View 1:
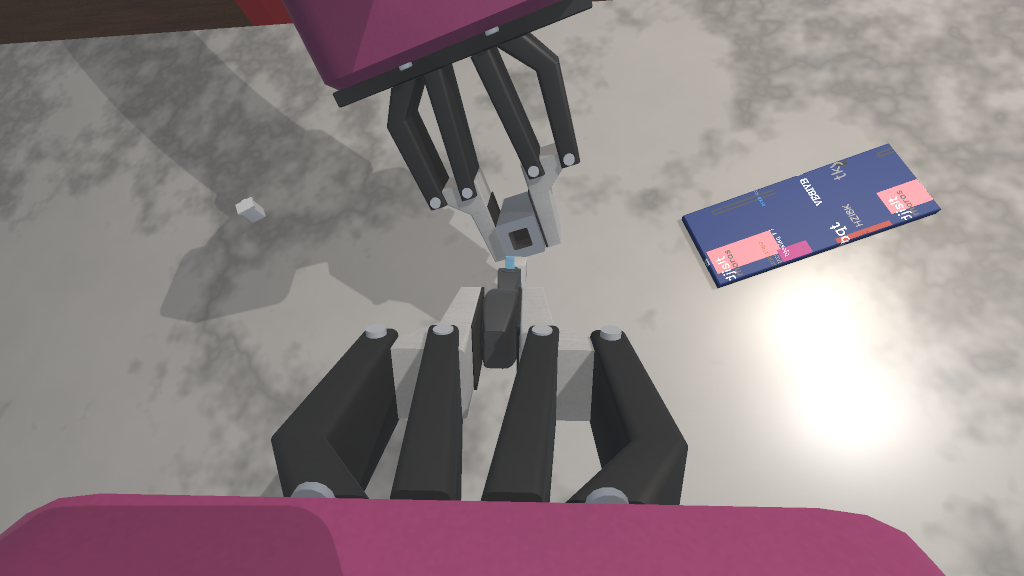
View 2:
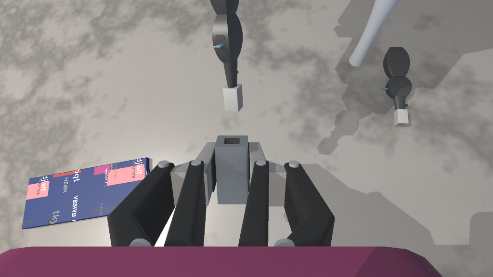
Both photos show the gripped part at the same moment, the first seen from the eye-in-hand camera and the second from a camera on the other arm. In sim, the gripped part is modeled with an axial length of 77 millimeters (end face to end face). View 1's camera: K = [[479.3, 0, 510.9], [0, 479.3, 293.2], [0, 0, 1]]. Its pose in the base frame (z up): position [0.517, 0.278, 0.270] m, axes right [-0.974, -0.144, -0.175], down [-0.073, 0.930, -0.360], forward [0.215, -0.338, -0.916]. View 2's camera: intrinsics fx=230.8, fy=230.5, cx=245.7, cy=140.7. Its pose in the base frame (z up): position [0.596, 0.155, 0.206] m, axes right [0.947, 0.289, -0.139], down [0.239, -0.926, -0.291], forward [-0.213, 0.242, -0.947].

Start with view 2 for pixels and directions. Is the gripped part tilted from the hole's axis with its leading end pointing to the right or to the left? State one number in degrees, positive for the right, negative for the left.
3
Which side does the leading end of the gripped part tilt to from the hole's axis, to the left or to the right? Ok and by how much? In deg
right, 3°
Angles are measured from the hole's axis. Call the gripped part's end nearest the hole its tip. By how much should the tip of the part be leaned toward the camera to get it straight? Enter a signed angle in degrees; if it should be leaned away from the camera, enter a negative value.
9°
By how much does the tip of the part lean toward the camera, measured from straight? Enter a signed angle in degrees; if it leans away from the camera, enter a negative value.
-9°
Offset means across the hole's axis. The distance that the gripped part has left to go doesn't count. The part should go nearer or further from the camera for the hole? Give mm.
Nearer, 4 mm.
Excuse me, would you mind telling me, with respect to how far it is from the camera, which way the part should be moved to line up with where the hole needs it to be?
Nearer the camera
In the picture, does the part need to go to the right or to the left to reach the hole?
It needs to go to the left.
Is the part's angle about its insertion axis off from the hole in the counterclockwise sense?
No.
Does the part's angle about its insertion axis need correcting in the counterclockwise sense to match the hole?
Yes.
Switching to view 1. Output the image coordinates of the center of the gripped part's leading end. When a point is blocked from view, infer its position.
(517, 265)
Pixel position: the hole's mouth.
(520, 239)
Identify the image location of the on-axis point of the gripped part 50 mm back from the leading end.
(505, 311)
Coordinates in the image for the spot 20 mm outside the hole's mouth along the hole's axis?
(517, 259)
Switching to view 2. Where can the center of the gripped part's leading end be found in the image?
(234, 108)
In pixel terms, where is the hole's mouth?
(232, 140)
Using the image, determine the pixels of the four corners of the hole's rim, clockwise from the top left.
(224, 137), (240, 137), (239, 143), (223, 143)
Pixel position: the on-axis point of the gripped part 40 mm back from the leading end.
(227, 28)
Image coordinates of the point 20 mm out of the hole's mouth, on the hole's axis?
(231, 105)
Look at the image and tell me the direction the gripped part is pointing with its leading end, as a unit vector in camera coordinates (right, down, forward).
[0.05, 0.85, 0.52]
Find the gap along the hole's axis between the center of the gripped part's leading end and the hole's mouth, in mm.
17 mm
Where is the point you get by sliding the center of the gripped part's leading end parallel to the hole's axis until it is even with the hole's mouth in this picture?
(234, 138)
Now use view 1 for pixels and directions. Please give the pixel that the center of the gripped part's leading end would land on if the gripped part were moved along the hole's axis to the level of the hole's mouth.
(520, 247)
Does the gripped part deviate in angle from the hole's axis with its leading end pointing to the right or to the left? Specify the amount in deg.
right, 2°
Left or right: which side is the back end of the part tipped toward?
Left
